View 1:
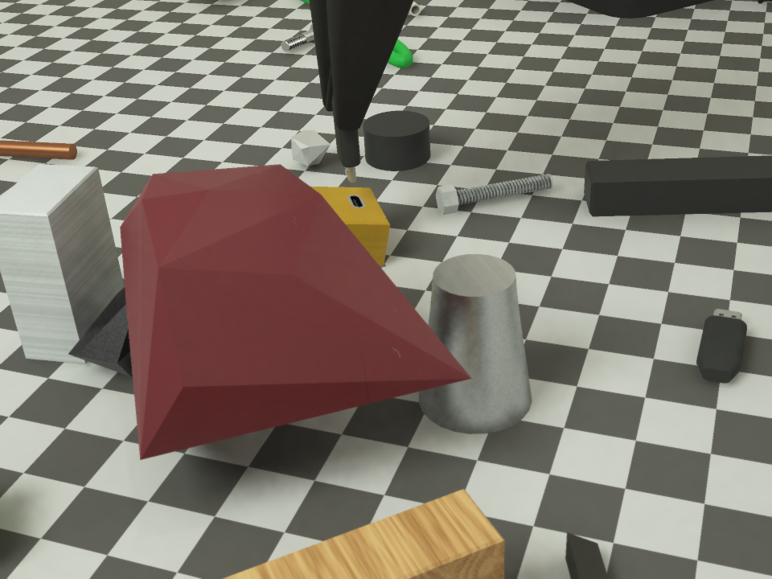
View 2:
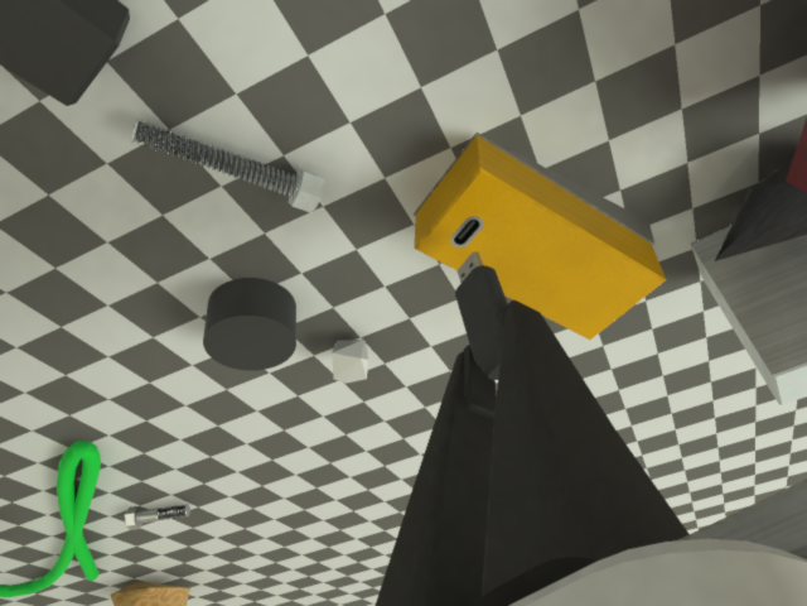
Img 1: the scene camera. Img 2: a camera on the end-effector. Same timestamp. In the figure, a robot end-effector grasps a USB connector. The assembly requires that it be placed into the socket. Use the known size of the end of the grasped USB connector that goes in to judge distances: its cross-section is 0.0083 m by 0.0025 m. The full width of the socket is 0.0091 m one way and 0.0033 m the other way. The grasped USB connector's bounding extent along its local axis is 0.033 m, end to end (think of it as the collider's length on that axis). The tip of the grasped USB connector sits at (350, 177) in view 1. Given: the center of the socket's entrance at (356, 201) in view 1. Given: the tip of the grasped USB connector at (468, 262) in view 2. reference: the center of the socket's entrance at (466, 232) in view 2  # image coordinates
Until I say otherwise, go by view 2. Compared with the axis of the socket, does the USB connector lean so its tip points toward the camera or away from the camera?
toward
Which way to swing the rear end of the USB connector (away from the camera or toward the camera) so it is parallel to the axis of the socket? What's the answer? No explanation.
toward
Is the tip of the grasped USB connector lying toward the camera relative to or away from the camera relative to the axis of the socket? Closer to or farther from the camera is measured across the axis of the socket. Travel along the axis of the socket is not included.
away
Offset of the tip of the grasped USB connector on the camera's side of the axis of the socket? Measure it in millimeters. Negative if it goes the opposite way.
-4
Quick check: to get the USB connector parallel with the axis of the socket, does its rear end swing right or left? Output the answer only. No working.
left
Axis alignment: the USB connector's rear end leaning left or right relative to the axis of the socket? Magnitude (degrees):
right, 11 deg
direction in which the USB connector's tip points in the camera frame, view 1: [0.07, 0.82, 0.56]
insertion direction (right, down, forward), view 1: [-0.13, 0.86, 0.49]
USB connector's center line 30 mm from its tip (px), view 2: (499, 356)
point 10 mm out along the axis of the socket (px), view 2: (468, 256)
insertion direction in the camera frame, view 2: [0.04, -0.69, 0.72]
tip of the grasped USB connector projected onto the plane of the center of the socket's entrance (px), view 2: (467, 243)
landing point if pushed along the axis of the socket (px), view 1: (348, 197)
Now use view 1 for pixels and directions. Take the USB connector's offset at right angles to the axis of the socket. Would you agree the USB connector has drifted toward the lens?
No
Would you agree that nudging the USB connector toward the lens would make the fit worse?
No
